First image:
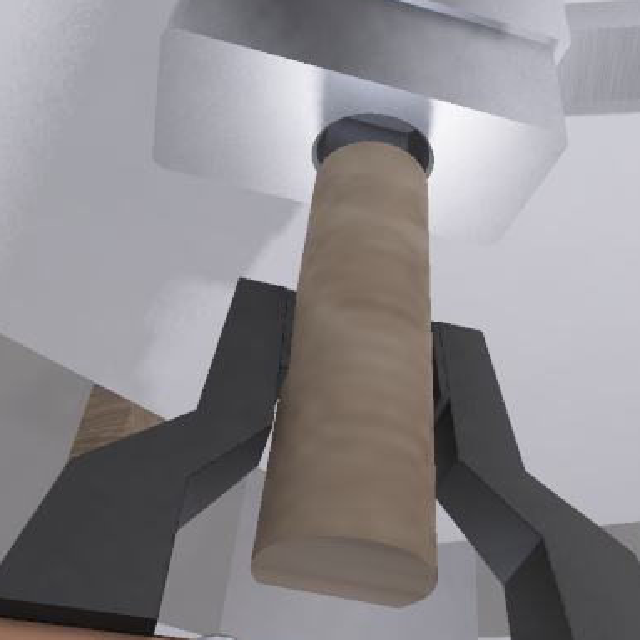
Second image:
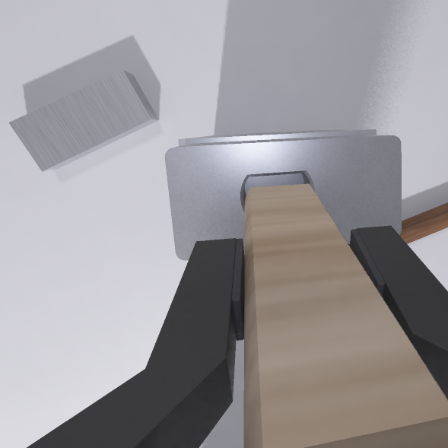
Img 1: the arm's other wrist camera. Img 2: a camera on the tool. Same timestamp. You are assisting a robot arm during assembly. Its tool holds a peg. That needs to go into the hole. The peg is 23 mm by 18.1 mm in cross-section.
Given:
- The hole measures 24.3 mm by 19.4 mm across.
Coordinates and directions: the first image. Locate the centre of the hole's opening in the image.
(372, 160)
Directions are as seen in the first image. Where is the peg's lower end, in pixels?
(371, 187)
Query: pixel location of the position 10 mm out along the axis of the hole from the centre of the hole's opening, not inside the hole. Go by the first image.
(369, 194)
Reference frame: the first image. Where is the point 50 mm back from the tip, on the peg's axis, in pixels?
(356, 399)
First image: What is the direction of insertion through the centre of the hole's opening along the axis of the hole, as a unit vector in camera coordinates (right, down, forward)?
[0.08, -0.76, 0.64]
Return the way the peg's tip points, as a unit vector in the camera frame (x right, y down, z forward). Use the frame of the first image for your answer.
[0.06, -0.66, 0.75]
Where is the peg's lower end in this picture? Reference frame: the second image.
(280, 204)
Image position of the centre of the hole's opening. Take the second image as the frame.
(278, 195)
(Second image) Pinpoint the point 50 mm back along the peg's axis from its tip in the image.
(311, 309)
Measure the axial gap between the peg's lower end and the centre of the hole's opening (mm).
9 mm
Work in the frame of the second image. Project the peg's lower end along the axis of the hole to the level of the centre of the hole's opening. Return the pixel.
(278, 198)
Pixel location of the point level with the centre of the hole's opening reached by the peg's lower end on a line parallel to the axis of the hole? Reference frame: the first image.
(374, 156)
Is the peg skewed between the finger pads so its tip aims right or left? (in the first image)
right
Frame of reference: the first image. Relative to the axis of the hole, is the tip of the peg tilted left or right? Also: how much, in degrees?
left, 0.8 deg
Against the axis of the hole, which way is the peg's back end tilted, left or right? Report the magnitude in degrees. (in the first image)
right, 0.8 deg
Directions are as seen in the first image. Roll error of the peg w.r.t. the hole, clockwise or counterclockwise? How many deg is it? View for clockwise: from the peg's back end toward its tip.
clockwise, 0.9 deg
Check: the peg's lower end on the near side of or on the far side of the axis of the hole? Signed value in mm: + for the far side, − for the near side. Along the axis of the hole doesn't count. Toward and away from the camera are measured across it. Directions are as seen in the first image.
-1
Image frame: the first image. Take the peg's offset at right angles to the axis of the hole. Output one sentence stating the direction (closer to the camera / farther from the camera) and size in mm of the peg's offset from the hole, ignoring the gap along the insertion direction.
The peg is 1 mm closer to the camera.
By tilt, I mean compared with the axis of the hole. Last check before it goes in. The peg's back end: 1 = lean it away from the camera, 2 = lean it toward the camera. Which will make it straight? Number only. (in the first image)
1
